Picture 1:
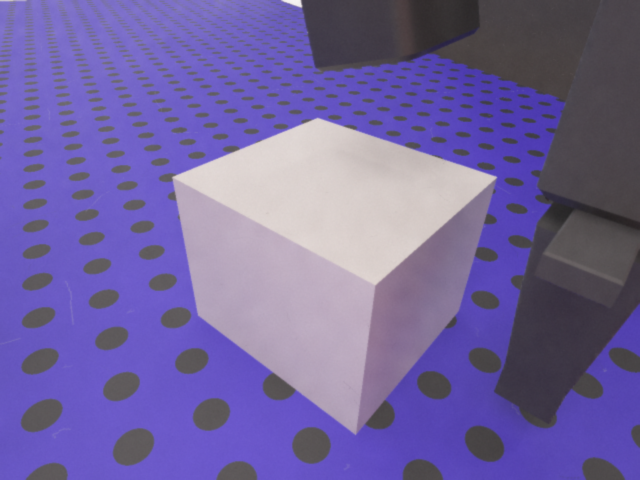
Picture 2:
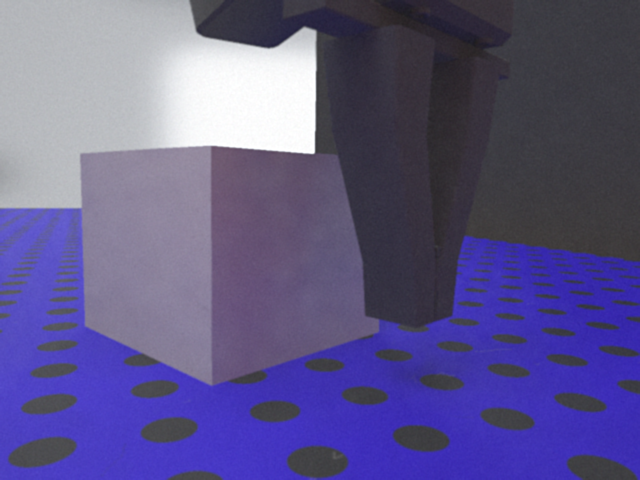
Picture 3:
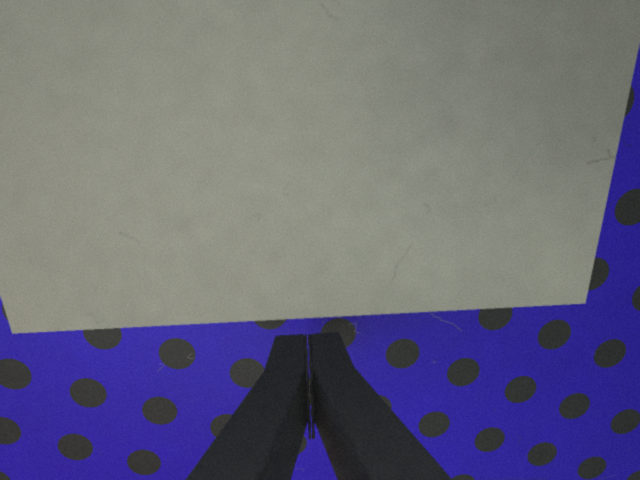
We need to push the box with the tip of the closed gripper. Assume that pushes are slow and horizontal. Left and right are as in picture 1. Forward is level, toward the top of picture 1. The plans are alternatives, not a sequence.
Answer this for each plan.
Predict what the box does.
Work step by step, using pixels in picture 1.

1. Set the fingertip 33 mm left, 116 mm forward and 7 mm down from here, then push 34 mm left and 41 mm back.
Center of mass: [333, 252]
Path: [389, 218] to [330, 263]
Looking along the push, its line passes 12 mm right of the center of mass.
Pushing on the right turns it counterclockwise.
Answer: It slides, and turns counterclockwise by about 5° (seen from above).

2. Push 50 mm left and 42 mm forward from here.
Center of mass: [333, 252]
Path: [530, 388] to [373, 300]
The line of the push goes through the center of mass.
That leaves almost no lever to turn it.
Answer: It slides along with almost no turn.

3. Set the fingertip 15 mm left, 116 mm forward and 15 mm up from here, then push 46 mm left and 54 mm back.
Center of mass: [333, 252]
Path: [426, 184] to [346, 243]
Looking along the push, its line passes 1 mm left of the center of mass.
That leaves almost no lever to turn it.
Answer: It slides along with almost no turn.

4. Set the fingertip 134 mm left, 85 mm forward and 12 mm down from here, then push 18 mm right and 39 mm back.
Center of mass: [333, 252]
Path: [195, 255] to [217, 310]
Looking along the push, its line passes 49 mm right of the center of mass.
Pushing on the right turns it counterclockwise.
Answer: It slides, and turns counterclockwise by about 15° (seen from above).

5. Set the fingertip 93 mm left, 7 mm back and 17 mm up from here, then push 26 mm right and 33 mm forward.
Center of mass: [333, 252]
Path: [251, 366] to [333, 293]
Looking along the push, its line passes 17 mm right of the center of mass.
Pushing on the right turns it counterclockwise.
Answer: It slides, and turns counterclockwise by about 10° (seen from above).

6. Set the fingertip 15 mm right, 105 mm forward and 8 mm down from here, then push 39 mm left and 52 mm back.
Center of mass: [333, 252]
Path: [480, 233] to [426, 298]
Looking along the push, its line passes 36 mm left of the center of mass.
Pushing on the left turns it clockwise.
Answer: It slides, and turns clockwise by about 25° (seen from above).

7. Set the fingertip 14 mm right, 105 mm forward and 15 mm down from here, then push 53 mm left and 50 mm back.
Center of mass: [333, 252]
Path: [474, 242] to [389, 304]
Looking along the push, its line passes 19 mm left of the center of mass.
Pushing on the left turns it clockwise.
Answer: It slides, and turns clockwise by about 20° (seen from above).
